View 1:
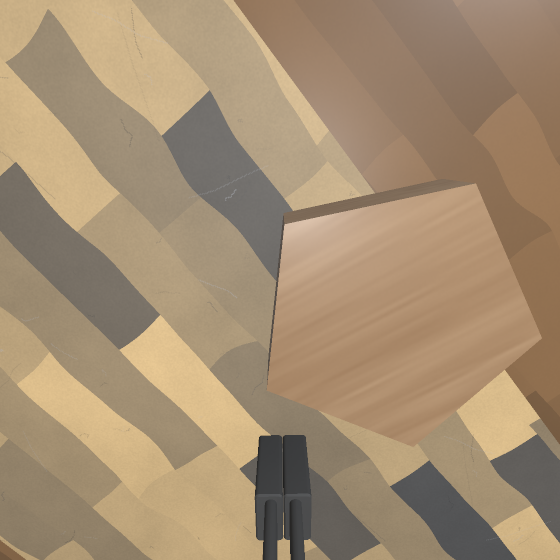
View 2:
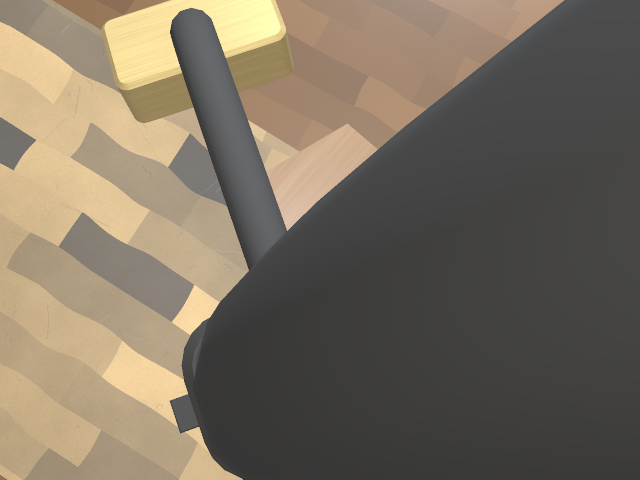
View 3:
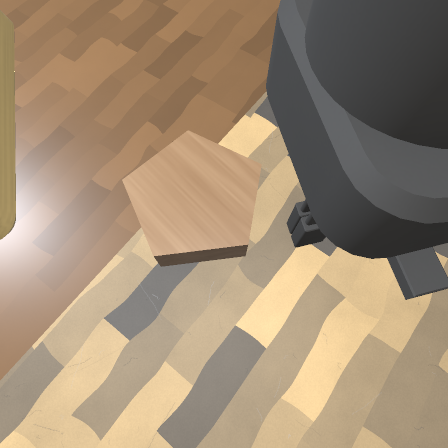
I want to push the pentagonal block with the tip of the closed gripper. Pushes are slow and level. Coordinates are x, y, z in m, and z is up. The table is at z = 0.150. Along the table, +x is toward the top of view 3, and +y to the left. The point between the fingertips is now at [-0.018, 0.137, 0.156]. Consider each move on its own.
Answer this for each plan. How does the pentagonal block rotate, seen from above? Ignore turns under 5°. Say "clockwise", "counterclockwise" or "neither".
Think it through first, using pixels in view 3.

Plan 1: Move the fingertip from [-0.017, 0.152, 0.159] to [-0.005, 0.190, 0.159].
Center of mass: [196, 200]
Path: [280, 228] to [218, 210]
Looking along the push, its line passes 0.001 m left of the center of mass.
That leaves almost no lever to turn it.
Answer: neither

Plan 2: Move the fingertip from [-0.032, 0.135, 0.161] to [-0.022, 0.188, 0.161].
Center of mass: [196, 200]
Path: [312, 252] to [220, 236]
Looking along the push, its line passes 0.020 m left of the center of mass.
Pushing on the left turns it clockwise.
Answer: clockwise

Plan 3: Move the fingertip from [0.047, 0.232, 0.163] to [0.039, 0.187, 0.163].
Center of mass: [196, 200]
Path: [154, 135] to [223, 146]
Looking along the push, its line passes 0.041 m left of the center of mass.
Pushing on the left turns it clockwise.
Answer: clockwise

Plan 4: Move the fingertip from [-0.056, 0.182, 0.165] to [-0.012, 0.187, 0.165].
Center of mass: [196, 200]
Path: [232, 292] to [222, 217]
Looking along the push, its line passes 0.014 m right of the center of mass.
Pushing on the right turns it counterclockwise.
Answer: counterclockwise

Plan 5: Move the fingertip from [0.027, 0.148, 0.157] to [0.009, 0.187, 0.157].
Center of mass: [196, 200]
Path: [281, 167] to [222, 192]
Looking along the push, its line passes 0.001 m right of the center of mass.
That leaves almost no lever to turn it.
Answer: neither

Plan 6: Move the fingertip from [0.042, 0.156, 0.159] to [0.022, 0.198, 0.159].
Center of mass: [196, 200]
Path: [269, 146] to [205, 172]
Looking along the push, its line passes 0.017 m right of the center of mass.
Pushing on the right turns it counterclockwise.
Answer: counterclockwise
